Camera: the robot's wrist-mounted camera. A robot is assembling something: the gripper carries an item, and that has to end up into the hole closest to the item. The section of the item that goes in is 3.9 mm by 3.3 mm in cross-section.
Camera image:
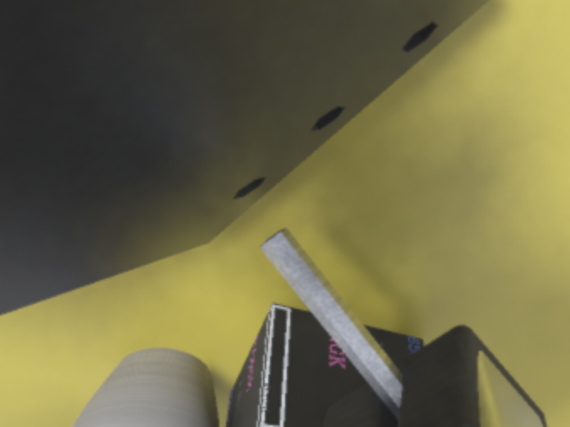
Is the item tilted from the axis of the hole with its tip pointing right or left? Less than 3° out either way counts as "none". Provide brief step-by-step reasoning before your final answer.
Tip at (272, 236)
20 mm back along its center line: (376, 366)
If it were straight, that would be at (373, 370)
The difference has a component of 4.1 px right
At about 8.29 px/mm, that's 4.1 / 8.29 = 0.5 mm
Its rear end leans asin(0.5 / 20) = 1° that way, so its tip points left
Answer: none
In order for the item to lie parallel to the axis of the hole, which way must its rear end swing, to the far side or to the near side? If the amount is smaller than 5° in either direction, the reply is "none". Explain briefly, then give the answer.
Tip at (272, 236)
20 mm back along its center line: (376, 366)
If it were straight, that would be at (373, 370)
The difference has a component of 1.2 px to the far side
At about 1.39 px/mm, that's 1.2 / 1.39 = 0.9 mm
Its rear end leans asin(0.9 / 20) = 3° that way, so its tip points to the near side
Answer: none
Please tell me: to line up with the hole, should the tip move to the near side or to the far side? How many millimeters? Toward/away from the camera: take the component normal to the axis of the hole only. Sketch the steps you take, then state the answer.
Tip at (272, 236), hole at (249, 188)
Gap along the axis ≈ 6.3 mm
Pushed straight in, it lands at (239, 192)
Its miss has a component of 1.8 px to the near side
Scale that way ≈ 2.04 px/mm
Offset = 1.8 / 2.04 = 0.9 mm
Answer: 0.9 mm to the far side
